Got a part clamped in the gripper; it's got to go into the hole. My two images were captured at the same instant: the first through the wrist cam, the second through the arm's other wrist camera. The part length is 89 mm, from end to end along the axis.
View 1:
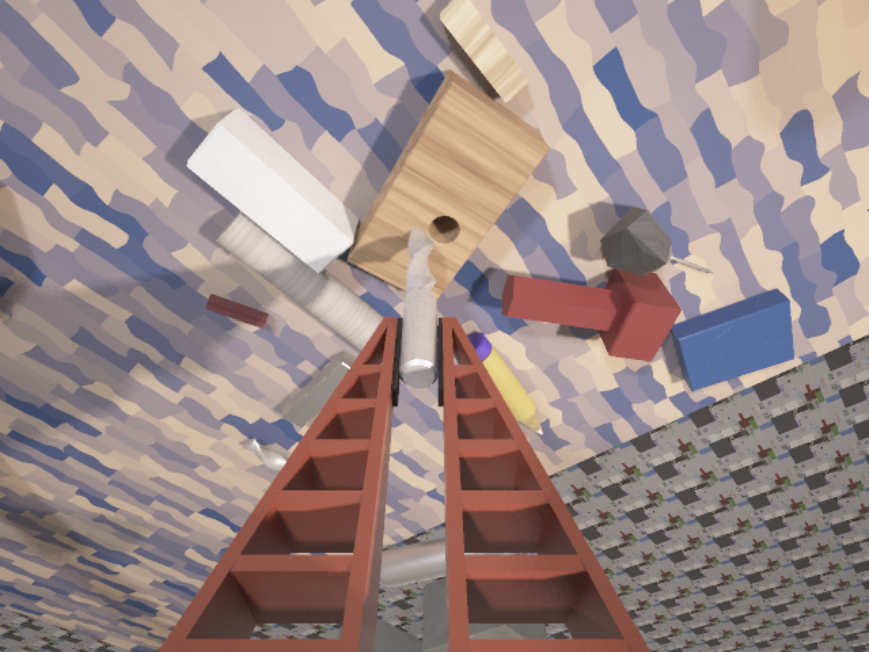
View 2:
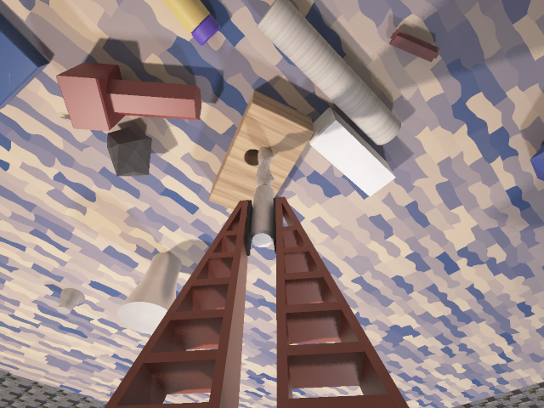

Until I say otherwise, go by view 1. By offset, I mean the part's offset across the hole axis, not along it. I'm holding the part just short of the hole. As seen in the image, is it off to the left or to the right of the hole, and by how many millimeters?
To the left, 10 mm
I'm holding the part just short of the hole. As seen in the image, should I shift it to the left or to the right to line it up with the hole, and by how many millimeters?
To the right, 10 mm
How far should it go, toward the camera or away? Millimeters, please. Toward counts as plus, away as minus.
+3 mm
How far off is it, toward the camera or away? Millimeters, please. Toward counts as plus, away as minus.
-3 mm
